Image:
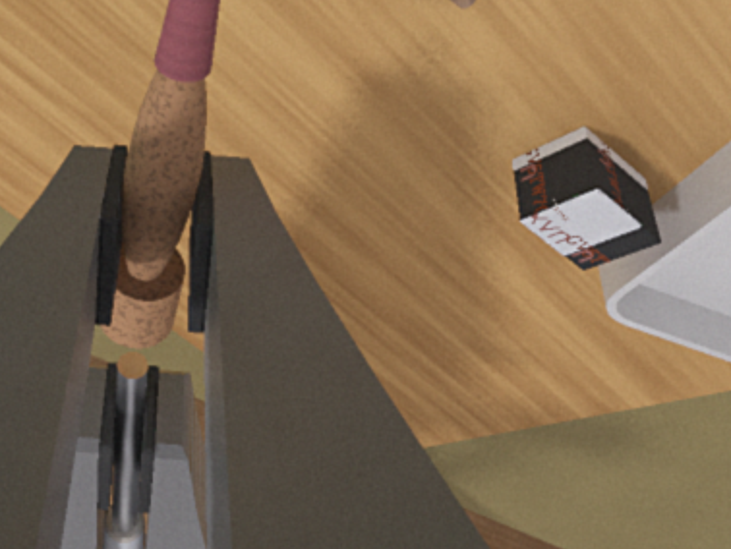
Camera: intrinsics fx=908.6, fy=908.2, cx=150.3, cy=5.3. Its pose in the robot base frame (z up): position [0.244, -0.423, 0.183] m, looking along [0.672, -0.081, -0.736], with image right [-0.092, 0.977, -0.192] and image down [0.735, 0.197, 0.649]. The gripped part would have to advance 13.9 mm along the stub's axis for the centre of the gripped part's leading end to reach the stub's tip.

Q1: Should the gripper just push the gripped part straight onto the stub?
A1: Not yet. Swing the gripped part's rear end 5 degrees left, pivoting on its leading end. Then slide it straight on.

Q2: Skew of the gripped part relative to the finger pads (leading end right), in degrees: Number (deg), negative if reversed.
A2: -5

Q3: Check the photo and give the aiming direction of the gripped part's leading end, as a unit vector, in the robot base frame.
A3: [0.99, -0.01, 0.10]

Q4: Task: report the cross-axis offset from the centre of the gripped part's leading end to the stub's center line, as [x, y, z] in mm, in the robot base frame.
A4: [0.0, -0.1, 0.0]

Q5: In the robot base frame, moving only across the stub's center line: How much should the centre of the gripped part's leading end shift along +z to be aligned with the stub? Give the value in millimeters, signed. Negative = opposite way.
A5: 0

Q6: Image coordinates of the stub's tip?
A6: (132, 365)

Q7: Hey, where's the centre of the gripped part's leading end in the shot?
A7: (135, 314)

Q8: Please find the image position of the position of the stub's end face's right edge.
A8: (147, 366)

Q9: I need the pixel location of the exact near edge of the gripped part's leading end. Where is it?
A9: (133, 349)

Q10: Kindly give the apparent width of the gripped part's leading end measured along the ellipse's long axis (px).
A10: 78 px

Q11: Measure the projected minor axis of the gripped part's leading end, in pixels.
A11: 67 px

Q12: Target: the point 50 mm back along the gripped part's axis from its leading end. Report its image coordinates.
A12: (179, 81)

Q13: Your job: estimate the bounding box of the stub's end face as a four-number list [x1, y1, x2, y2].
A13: [117, 351, 147, 379]

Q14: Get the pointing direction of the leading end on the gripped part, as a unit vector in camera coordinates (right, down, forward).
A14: [-0.12, 0.80, 0.59]

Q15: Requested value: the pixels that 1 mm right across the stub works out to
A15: 5.9

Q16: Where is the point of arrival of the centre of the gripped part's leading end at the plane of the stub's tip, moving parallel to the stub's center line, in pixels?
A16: (133, 365)
